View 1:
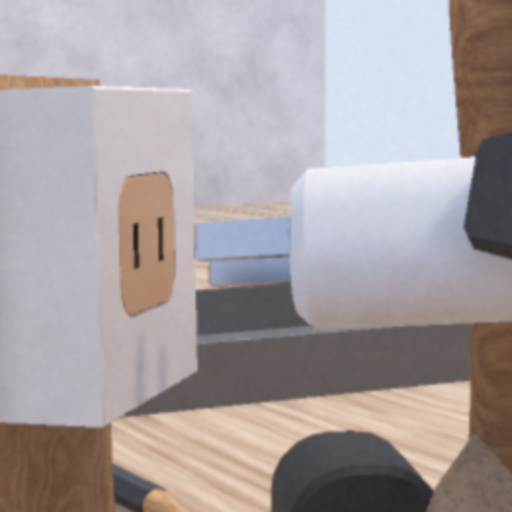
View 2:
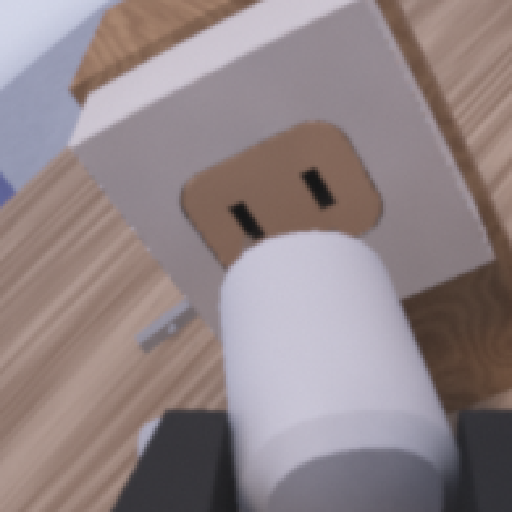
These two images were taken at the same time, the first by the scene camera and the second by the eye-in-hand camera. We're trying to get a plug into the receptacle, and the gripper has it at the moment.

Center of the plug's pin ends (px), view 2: (290, 249)
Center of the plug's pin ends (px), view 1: (202, 256)
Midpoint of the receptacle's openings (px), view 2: (282, 205)
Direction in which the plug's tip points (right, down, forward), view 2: [-0.16, -0.54, 0.82]

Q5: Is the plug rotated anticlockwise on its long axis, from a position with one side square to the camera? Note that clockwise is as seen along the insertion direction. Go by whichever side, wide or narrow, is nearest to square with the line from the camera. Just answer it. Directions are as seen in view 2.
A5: No

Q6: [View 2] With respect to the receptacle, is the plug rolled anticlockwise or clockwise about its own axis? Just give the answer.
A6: Clockwise

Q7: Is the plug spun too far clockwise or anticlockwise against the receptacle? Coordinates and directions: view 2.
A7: clockwise

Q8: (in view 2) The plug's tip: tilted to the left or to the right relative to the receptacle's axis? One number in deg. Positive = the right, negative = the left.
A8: -4.9

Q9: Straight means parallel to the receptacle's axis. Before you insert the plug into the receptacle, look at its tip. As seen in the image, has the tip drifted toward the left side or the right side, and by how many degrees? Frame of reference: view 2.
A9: The left side, 4.9 degrees
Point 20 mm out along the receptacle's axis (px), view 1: (263, 242)
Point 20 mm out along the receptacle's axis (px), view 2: (285, 282)
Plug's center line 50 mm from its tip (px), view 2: (346, 485)
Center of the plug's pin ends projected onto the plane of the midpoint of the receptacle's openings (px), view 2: (289, 216)
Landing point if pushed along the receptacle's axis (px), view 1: (149, 255)

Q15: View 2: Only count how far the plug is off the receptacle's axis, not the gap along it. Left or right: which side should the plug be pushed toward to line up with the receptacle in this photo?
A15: left

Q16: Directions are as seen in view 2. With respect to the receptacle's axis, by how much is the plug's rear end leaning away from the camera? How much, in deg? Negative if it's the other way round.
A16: -5.4

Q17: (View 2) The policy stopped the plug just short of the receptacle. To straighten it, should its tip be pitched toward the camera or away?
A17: Its tip should be pitched toward the camera.

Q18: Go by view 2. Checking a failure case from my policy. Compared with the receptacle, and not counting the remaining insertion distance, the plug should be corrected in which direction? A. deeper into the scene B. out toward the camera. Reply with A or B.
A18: B
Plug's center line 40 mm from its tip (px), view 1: (447, 242)
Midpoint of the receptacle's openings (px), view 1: (148, 242)
